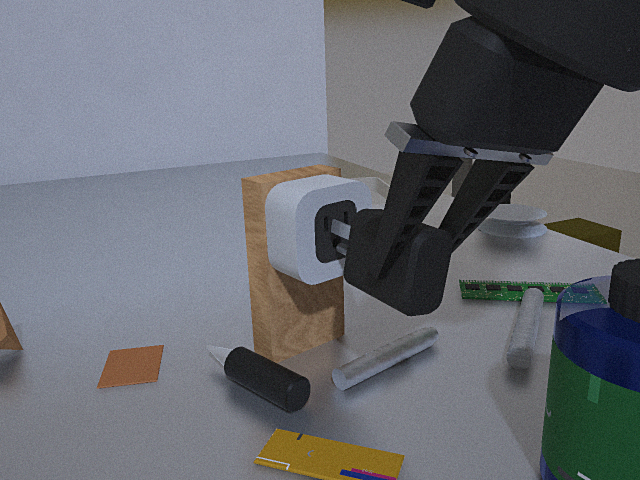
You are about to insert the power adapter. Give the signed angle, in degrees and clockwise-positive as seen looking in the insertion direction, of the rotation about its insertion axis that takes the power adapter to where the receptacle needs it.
-11°
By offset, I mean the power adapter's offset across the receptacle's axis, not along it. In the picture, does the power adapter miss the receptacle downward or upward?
It misses downward in the picture.
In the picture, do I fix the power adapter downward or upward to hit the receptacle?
Fix it upward in the picture.
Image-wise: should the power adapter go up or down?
Up
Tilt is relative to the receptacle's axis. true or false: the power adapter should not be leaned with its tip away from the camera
true
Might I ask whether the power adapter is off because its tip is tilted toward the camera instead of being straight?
No
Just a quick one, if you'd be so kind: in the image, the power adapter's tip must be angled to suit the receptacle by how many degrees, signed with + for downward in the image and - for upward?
+4°
